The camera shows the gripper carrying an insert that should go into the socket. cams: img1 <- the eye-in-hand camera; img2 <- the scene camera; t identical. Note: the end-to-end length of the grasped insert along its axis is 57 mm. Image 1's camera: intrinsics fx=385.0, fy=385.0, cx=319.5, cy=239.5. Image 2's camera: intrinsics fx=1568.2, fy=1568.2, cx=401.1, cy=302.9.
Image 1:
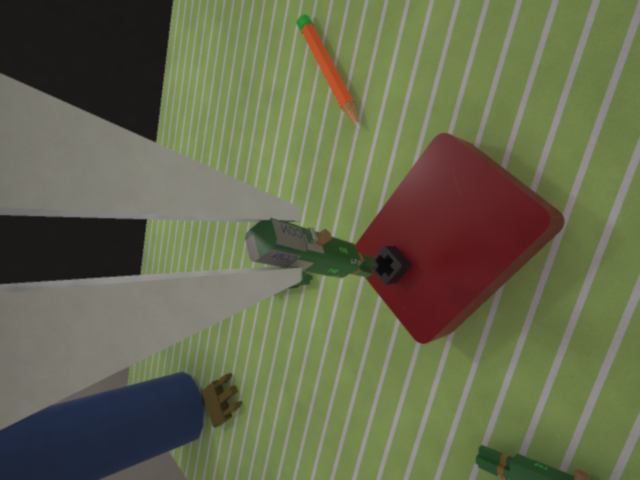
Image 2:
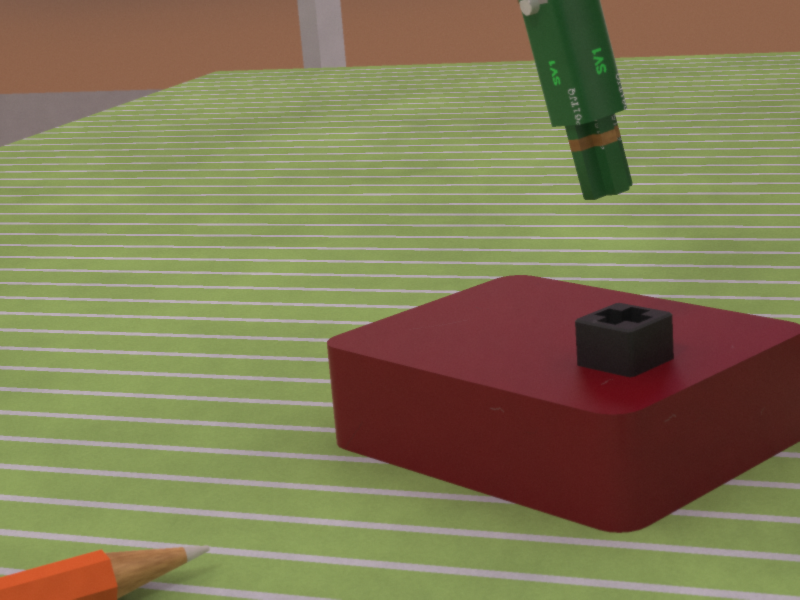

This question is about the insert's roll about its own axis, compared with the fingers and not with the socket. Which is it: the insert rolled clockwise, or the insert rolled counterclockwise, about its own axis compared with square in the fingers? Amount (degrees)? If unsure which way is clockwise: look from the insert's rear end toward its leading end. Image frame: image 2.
31 degrees counterclockwise

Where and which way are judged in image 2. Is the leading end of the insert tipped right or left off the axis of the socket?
Right

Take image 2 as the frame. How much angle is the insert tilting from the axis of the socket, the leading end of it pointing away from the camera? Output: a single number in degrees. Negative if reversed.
-3

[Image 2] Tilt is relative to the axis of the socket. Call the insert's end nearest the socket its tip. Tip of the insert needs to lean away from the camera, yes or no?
Yes

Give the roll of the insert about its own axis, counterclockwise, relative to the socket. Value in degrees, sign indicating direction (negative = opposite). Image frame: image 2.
-15

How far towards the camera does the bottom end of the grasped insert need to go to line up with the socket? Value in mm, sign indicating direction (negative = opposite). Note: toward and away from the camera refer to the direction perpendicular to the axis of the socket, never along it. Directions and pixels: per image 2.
6.1
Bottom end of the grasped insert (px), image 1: [366, 266]
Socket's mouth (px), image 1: [384, 265]
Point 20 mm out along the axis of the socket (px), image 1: [356, 268]
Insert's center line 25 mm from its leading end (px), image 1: [328, 256]
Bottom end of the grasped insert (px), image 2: [608, 192]
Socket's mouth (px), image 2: [623, 315]
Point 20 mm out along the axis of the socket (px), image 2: [618, 208]
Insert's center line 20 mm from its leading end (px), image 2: [581, 85]
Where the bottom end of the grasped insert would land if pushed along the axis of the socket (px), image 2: [613, 306]
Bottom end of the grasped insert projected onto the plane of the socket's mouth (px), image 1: [396, 263]
